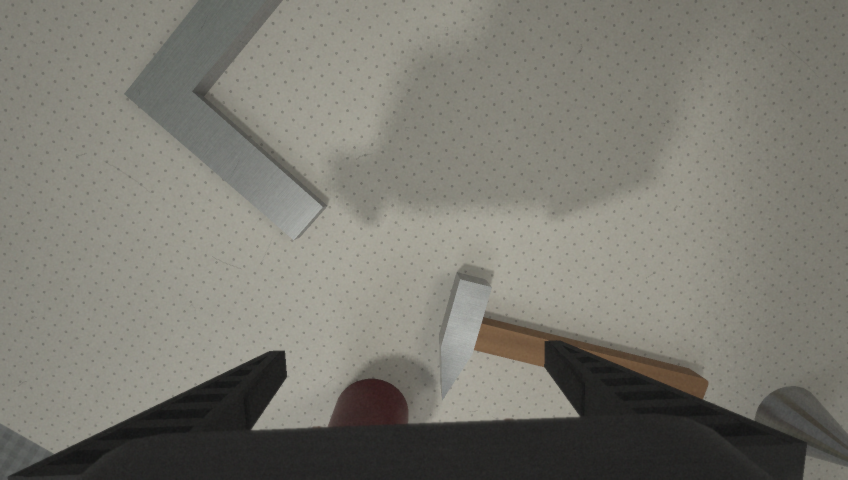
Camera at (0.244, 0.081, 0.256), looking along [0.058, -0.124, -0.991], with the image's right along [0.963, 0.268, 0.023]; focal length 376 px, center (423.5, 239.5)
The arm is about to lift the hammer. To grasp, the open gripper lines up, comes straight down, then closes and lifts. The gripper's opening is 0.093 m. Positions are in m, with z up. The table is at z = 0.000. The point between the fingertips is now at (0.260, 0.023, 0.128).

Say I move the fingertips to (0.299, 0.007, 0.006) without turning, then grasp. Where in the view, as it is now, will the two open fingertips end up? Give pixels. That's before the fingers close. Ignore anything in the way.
(396, 317) and (530, 312)

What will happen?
It's held firmly, and lifts cleanly.
